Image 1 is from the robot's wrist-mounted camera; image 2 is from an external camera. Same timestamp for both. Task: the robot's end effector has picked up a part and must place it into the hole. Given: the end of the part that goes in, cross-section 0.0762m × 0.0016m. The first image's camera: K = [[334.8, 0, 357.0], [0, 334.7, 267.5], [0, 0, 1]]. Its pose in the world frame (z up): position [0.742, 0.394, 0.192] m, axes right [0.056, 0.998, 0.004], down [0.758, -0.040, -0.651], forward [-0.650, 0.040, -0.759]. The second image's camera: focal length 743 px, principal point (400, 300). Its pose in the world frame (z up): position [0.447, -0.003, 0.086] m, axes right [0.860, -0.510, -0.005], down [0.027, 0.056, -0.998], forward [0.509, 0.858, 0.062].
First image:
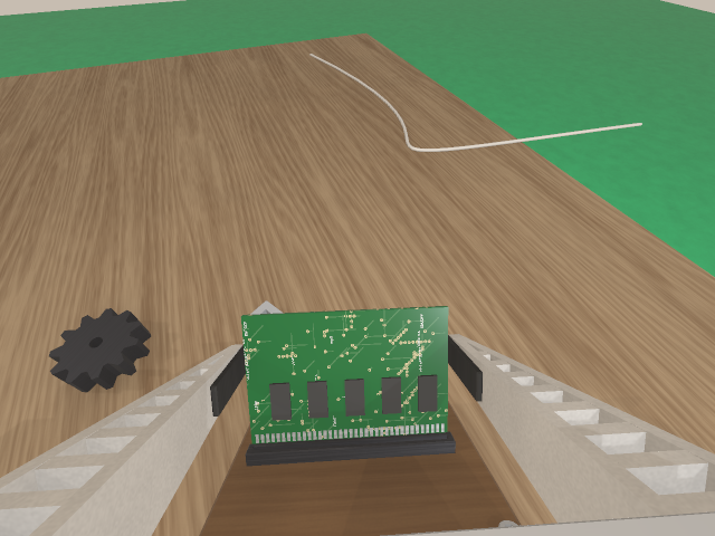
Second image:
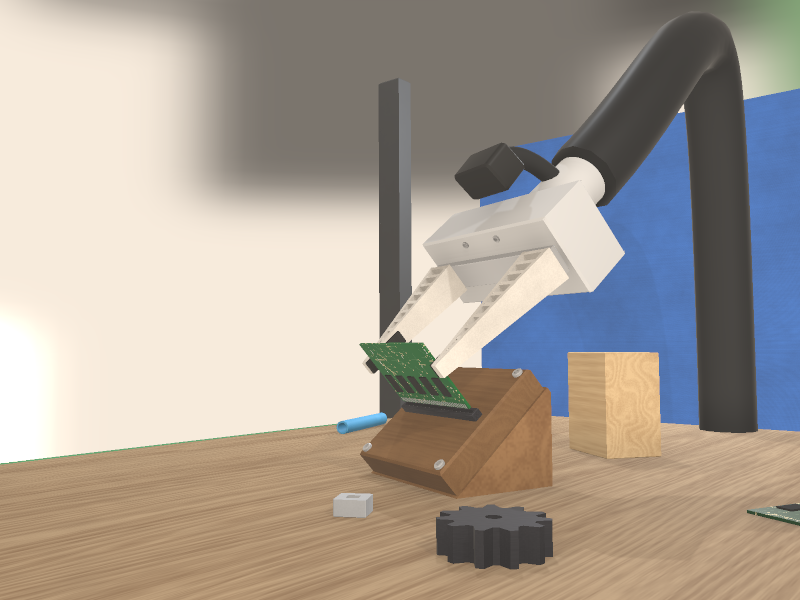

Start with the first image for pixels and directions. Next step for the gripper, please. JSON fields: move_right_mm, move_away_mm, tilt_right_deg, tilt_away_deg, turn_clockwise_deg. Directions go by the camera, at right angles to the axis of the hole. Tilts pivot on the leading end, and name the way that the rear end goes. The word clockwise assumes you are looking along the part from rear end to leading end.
{"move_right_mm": 0.2, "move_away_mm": 0.2, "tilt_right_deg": 0, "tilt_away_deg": 0, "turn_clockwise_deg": 0}

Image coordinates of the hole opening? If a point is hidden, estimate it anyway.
(351, 442)

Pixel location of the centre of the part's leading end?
(350, 437)

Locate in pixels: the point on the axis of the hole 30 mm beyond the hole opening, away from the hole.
(348, 370)

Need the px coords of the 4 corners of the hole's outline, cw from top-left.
(256, 446), (444, 434), (445, 438), (255, 449)

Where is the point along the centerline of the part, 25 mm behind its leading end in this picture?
(348, 376)

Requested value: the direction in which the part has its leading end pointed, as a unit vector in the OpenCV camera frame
[0.03, 0.99, 0.14]

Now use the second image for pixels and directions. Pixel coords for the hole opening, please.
(436, 407)

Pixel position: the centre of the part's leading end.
(435, 404)

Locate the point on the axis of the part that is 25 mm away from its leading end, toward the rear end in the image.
(412, 374)

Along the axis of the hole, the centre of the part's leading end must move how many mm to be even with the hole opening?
2.4 mm

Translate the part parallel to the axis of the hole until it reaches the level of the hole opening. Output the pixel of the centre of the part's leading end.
(437, 406)

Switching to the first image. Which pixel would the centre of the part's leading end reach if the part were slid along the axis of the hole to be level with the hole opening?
(351, 442)
